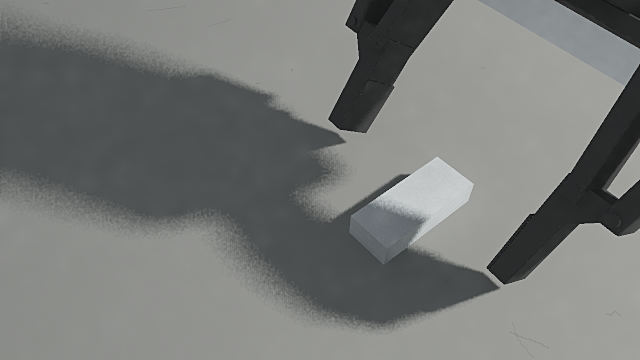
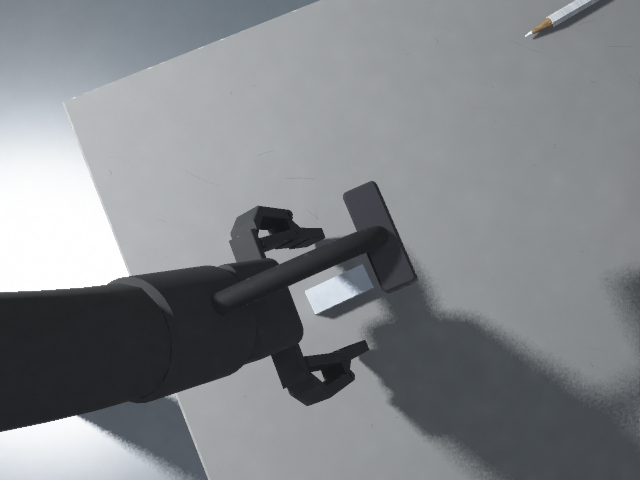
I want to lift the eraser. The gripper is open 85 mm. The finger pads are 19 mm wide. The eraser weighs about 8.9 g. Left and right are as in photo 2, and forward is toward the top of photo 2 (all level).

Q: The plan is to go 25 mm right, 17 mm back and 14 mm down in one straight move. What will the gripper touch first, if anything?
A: The table
